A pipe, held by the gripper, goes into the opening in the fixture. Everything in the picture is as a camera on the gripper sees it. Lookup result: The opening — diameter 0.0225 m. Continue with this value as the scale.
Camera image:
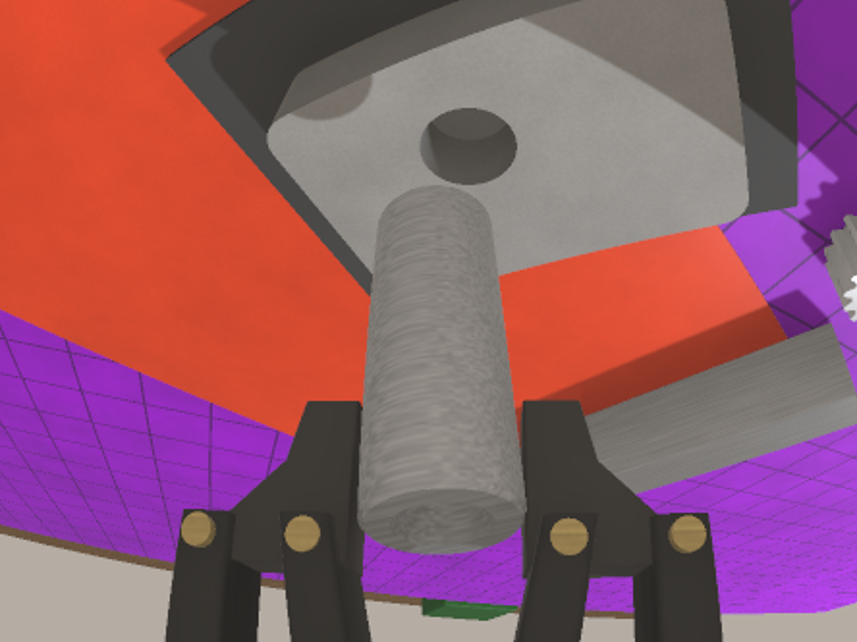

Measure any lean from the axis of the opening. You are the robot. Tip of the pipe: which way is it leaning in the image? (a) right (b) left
b

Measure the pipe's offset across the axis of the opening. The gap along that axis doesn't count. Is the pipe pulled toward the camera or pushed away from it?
pulled

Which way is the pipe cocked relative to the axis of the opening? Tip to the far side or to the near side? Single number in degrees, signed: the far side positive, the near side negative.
6

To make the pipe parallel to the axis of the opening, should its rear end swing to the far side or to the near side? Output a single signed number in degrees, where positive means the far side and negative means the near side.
6

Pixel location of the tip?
(434, 232)

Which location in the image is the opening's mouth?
(468, 148)

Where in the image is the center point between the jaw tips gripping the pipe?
(443, 415)

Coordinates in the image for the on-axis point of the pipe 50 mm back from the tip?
(440, 461)

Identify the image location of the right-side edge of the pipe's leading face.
(491, 233)

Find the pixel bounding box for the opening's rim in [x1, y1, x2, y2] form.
[419, 107, 517, 185]

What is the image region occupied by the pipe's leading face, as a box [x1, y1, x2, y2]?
[377, 185, 492, 274]

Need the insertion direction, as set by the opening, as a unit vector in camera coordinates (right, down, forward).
[-0.01, -0.89, 0.46]

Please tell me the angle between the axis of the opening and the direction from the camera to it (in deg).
34°

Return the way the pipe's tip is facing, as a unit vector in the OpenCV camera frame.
[-0.08, -0.84, 0.53]

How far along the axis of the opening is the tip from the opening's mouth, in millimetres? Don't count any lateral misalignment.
33.0 mm

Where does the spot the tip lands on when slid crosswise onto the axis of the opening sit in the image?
(465, 243)

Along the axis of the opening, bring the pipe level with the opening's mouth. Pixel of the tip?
(443, 138)
